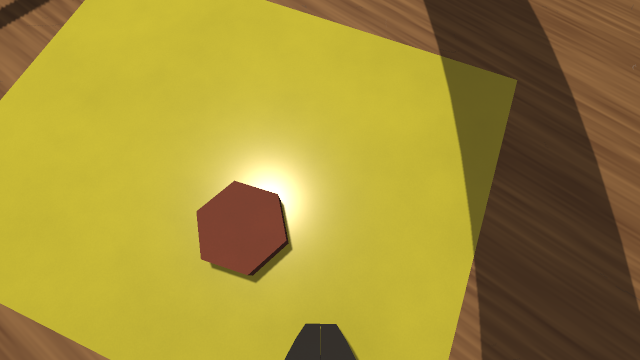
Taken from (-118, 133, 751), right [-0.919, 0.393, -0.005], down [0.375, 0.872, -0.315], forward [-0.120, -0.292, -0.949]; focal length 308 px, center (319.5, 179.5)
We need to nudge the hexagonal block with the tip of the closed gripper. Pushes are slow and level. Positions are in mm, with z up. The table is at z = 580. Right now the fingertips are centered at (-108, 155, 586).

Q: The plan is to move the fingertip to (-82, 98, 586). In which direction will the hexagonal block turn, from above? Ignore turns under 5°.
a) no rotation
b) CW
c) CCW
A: b

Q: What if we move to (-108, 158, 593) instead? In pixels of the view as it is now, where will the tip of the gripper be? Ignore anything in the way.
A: (323, 343)
